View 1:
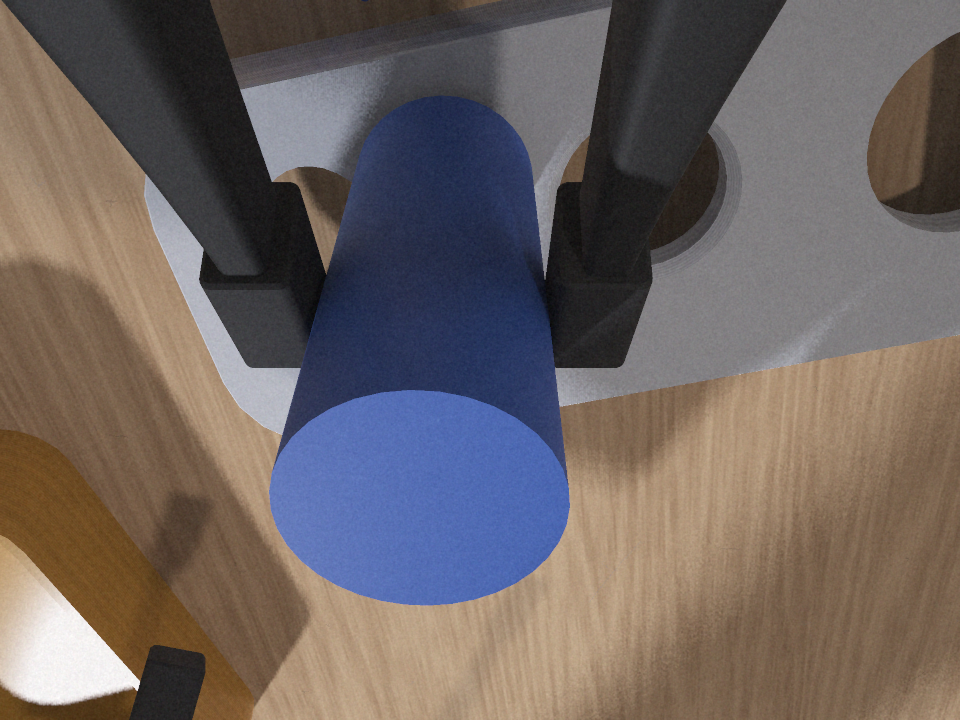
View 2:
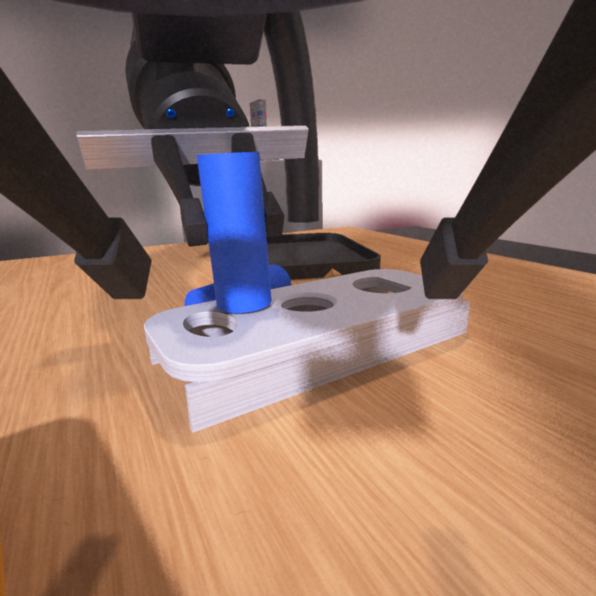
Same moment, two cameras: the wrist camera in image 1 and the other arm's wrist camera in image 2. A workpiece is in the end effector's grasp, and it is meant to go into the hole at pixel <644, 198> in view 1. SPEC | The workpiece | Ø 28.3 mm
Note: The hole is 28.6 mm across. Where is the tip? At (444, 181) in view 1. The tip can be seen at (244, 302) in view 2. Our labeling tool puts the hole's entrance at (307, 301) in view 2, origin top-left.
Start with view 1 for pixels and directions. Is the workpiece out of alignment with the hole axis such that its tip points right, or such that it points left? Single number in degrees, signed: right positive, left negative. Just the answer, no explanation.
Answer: 2.5
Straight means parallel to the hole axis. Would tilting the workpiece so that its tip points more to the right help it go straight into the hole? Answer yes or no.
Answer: no
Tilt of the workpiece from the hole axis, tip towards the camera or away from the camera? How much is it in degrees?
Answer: towards, 0.2°
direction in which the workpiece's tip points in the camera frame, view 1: [0.00, -0.59, 0.81]
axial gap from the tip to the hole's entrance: 2.6 mm
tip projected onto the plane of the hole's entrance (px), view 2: (244, 307)
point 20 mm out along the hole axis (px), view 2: (306, 265)
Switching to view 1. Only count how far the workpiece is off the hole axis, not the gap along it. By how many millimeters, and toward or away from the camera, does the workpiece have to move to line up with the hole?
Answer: 13.3 mm away from the camera.
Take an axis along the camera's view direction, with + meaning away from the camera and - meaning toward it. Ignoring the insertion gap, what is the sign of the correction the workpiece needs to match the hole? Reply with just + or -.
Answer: +
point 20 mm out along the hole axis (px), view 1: (670, 255)
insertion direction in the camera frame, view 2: [0.02, 0.95, 0.31]
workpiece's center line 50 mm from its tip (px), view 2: (233, 204)
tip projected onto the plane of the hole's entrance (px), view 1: (444, 175)
